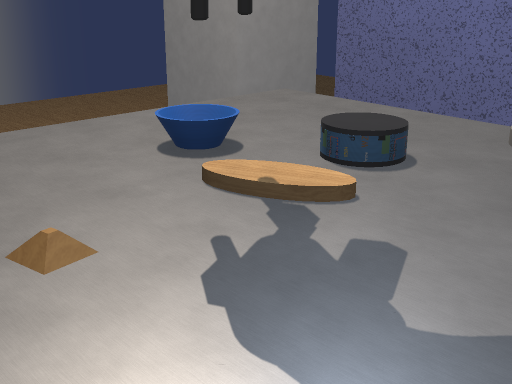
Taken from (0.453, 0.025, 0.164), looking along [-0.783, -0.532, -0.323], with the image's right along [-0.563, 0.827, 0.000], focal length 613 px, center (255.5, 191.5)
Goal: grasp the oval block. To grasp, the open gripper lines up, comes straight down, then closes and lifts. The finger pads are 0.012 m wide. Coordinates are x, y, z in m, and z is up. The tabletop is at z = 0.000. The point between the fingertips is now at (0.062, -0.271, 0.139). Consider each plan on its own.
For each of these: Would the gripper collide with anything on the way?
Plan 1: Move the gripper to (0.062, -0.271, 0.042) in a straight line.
No
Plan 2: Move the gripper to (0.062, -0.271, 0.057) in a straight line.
No
